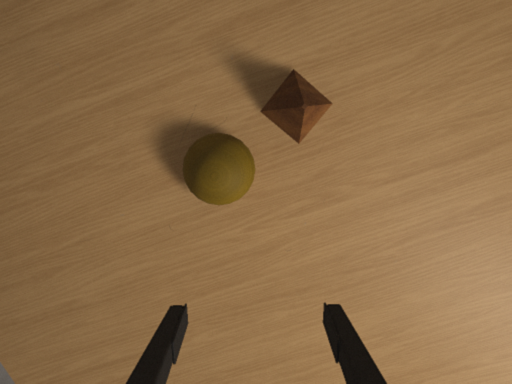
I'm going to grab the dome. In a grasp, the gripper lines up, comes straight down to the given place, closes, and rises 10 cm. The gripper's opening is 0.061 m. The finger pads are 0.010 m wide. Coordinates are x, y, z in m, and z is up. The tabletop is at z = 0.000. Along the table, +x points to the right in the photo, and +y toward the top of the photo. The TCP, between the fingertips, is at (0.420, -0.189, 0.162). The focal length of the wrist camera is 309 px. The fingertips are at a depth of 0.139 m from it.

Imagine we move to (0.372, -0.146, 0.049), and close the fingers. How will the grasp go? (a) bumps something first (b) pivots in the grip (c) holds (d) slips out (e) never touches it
e
